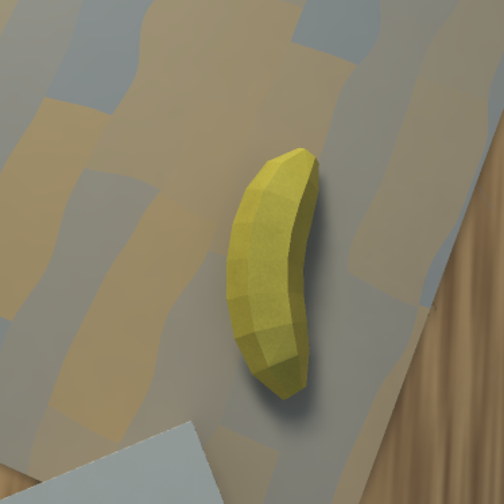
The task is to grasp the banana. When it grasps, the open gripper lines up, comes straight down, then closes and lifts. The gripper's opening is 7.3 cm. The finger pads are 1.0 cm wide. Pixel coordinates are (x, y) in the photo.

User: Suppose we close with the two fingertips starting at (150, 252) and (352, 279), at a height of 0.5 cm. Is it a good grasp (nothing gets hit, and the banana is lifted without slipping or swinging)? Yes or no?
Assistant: Yes
